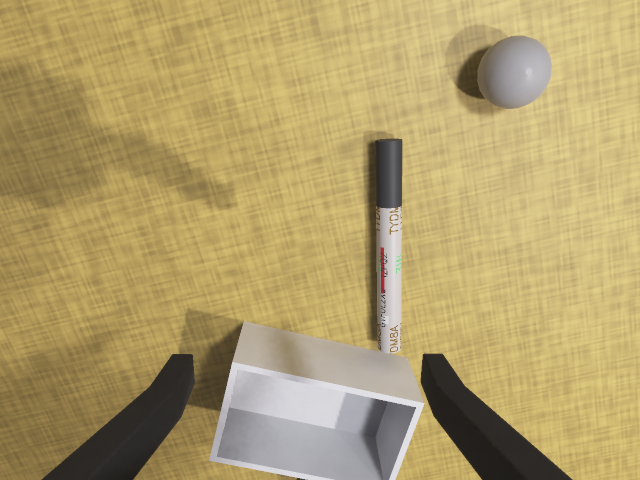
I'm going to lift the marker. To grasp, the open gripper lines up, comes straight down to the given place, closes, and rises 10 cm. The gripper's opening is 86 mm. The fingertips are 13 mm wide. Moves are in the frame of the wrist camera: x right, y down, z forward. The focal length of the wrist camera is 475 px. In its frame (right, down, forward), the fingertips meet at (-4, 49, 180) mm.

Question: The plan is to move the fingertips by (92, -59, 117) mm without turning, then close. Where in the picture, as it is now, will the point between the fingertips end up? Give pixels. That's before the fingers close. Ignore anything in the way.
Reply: (460, 223)

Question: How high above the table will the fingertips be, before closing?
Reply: 12 mm

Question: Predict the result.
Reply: A finger hits the marker on the way in.
